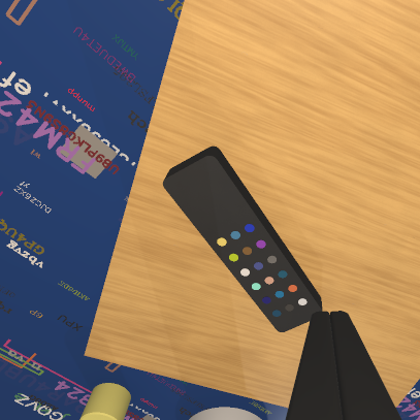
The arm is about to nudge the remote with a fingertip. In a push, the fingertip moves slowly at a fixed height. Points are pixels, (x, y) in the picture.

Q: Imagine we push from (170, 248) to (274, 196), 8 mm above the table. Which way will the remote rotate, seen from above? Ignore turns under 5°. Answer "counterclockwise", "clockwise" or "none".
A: clockwise
